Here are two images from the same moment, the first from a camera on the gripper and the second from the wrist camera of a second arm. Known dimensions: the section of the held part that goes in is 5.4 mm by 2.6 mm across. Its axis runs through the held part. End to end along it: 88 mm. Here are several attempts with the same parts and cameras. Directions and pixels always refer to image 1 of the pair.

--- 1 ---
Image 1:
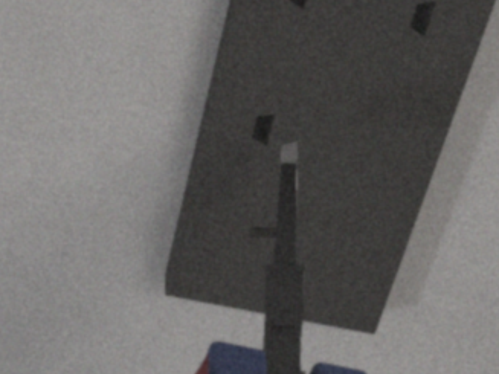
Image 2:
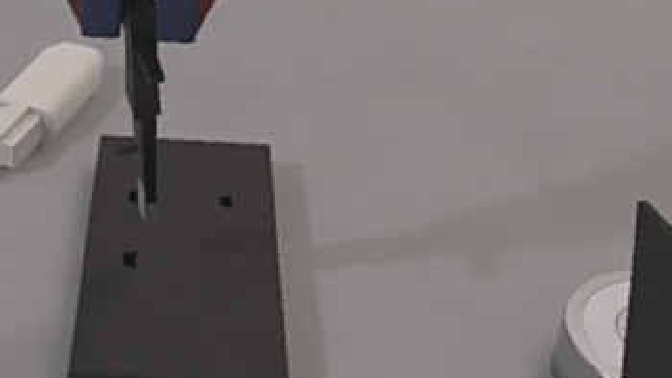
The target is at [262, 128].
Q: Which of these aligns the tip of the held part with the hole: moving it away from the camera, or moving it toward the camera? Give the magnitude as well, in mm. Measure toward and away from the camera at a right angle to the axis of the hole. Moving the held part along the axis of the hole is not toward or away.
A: 1.5 mm toward

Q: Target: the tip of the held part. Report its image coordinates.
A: [289, 154]

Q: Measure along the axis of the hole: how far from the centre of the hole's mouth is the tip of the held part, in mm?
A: 11.5 mm

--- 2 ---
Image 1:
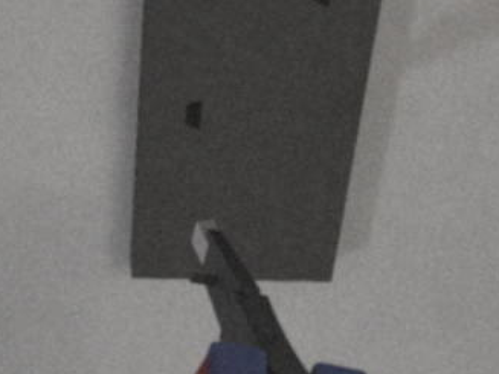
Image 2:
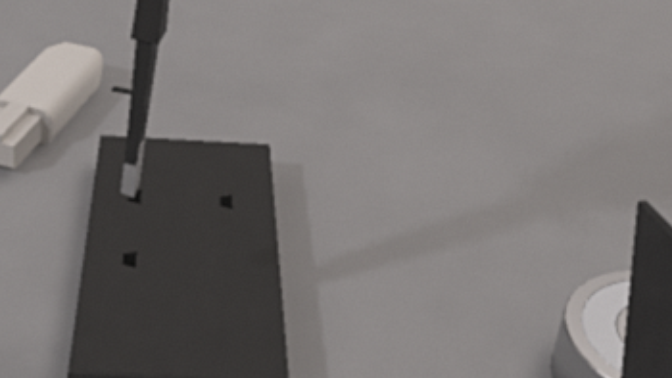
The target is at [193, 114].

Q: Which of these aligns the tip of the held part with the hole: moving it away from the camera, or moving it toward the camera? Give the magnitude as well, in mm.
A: 10.5 mm toward

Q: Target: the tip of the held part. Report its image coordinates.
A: [201, 232]

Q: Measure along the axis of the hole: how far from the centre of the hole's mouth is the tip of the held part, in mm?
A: 24.6 mm

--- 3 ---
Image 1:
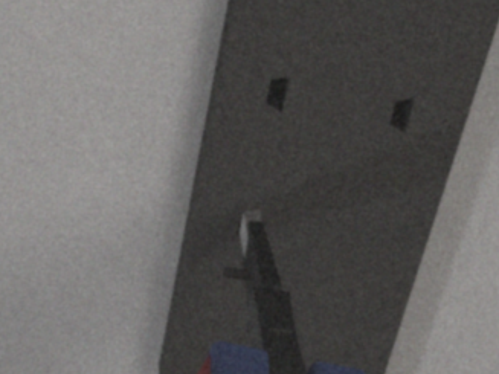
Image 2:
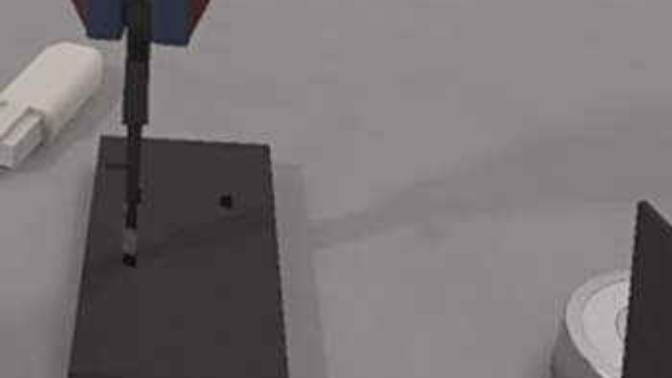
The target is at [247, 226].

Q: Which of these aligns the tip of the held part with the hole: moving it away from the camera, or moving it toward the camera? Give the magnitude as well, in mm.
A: 1.4 mm away

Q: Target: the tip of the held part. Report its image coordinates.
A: [249, 222]

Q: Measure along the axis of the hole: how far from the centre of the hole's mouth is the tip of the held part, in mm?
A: 1.8 mm
